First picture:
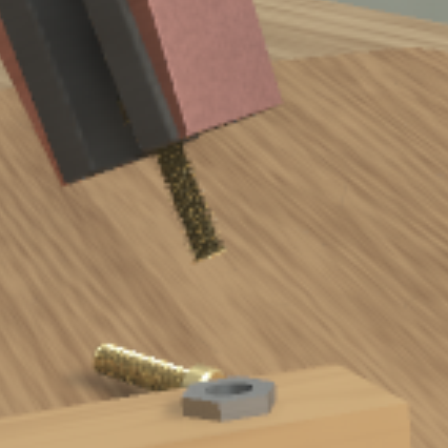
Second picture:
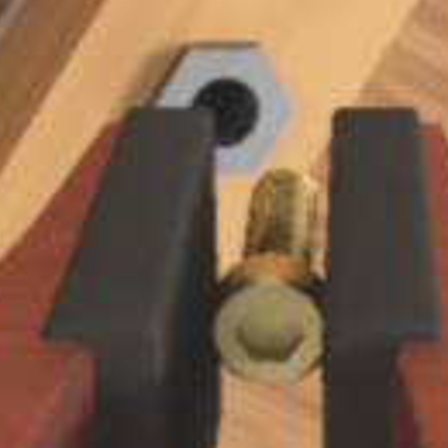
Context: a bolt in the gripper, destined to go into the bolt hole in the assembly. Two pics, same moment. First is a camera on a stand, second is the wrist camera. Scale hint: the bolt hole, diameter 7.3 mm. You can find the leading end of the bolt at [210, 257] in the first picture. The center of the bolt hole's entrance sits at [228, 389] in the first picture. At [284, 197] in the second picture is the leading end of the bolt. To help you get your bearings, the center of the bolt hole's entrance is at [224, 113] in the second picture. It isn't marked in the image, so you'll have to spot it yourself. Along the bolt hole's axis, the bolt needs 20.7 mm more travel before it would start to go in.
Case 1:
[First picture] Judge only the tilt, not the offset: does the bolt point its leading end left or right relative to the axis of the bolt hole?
right
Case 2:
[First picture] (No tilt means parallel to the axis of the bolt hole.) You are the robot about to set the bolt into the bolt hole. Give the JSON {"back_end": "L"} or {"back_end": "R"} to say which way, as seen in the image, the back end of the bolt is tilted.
{"back_end": "L"}
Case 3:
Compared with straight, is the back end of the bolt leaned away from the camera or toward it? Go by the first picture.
Away from the camera
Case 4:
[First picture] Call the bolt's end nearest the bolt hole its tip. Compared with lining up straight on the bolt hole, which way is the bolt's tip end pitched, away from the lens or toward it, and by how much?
Toward the lens, 10°
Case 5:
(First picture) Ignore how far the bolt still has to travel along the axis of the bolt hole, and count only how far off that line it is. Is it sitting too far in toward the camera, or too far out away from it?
Too far in toward the camera
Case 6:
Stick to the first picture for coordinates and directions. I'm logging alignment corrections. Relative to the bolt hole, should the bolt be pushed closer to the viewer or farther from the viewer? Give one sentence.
It should be pushed farther from the viewer.
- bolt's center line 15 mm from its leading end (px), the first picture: [173, 162]
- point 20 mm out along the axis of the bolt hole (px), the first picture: [218, 259]
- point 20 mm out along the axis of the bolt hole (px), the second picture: [282, 173]
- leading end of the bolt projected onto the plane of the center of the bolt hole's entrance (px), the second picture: [223, 132]
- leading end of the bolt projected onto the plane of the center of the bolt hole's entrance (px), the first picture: [220, 392]
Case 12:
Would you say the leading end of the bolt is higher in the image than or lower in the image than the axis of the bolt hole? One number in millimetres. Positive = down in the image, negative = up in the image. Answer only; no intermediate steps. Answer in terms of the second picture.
+2.0
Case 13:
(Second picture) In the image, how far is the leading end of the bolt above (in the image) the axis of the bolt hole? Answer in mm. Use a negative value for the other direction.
-2.0
